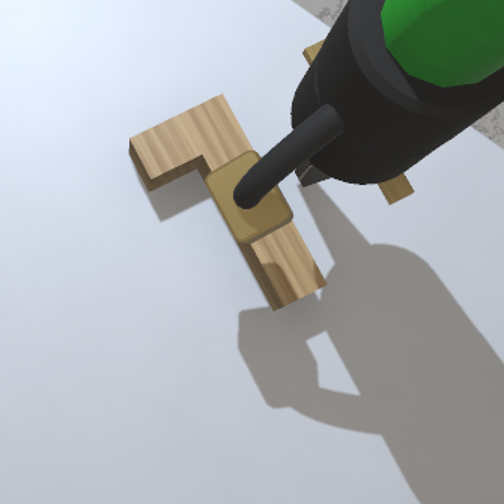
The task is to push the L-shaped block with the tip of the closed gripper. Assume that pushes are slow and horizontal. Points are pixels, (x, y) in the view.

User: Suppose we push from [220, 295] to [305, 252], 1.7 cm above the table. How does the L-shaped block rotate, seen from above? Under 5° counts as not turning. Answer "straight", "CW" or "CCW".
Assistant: CCW
